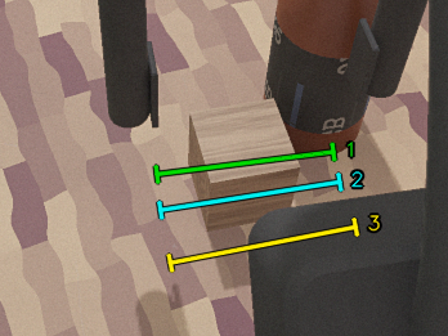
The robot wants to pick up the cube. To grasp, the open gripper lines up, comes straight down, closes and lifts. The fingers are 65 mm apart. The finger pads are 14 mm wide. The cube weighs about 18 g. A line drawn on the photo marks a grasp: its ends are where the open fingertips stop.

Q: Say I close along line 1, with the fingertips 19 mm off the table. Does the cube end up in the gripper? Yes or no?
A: Yes
